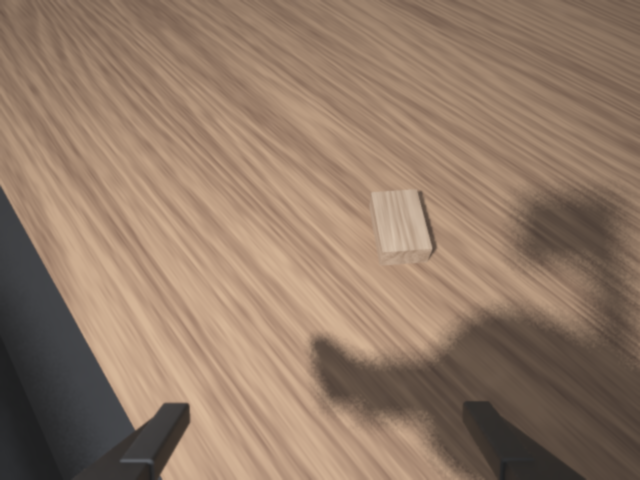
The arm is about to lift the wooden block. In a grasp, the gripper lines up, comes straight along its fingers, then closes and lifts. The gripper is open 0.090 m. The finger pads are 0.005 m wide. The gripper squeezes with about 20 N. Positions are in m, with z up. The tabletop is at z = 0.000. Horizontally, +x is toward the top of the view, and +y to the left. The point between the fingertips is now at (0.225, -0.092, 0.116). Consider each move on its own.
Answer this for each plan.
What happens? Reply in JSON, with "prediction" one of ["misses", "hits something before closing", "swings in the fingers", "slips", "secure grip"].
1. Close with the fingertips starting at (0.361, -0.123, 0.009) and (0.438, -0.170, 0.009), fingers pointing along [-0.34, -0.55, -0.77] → {"prediction": "slips"}
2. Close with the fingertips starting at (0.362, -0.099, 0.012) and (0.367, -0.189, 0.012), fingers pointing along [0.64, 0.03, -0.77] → {"prediction": "secure grip"}
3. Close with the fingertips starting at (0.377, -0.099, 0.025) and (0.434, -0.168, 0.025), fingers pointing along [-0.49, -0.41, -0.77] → {"prediction": "misses"}
